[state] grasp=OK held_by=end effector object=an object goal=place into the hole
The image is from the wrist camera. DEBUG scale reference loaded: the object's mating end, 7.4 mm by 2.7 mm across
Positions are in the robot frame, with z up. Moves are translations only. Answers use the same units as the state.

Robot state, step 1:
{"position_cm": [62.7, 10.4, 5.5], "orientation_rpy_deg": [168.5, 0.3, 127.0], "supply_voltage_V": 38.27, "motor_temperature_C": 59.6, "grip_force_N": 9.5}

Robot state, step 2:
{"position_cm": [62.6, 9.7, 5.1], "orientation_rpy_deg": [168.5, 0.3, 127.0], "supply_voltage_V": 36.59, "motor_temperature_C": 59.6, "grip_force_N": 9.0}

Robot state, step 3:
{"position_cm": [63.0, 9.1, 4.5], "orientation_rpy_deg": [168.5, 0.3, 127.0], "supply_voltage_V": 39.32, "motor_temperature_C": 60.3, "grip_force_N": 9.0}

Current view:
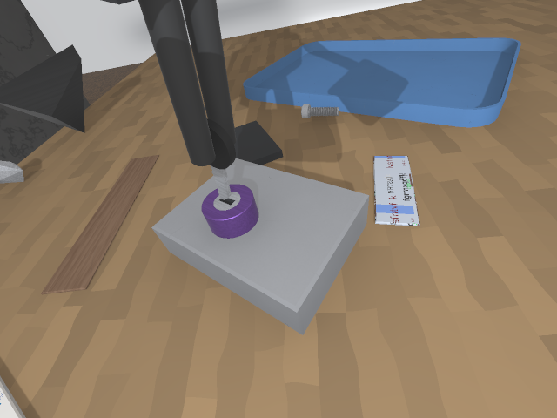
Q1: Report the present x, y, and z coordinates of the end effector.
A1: [63.0, 9.1, 4.5]
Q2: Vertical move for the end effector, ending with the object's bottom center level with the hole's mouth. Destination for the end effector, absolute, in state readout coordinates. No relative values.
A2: [63.0, 9.1, 4.5]
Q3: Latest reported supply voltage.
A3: 39.32 V
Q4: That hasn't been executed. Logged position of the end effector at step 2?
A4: [62.6, 9.7, 5.1]
